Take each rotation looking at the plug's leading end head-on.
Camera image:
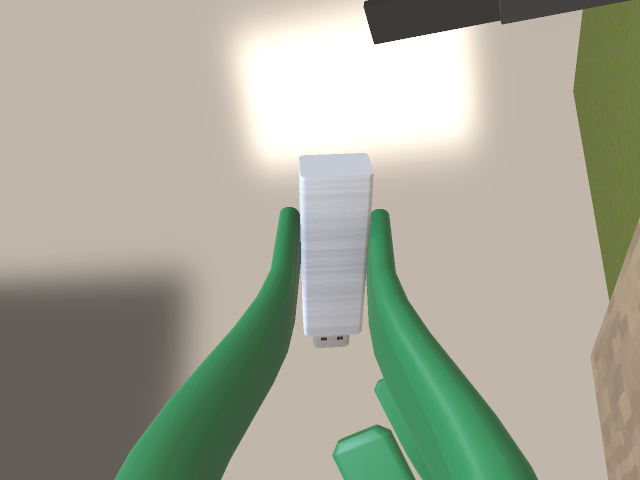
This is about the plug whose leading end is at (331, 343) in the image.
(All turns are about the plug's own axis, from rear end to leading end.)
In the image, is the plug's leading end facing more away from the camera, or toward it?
Away

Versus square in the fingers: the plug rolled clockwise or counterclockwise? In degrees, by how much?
Clockwise, 6°
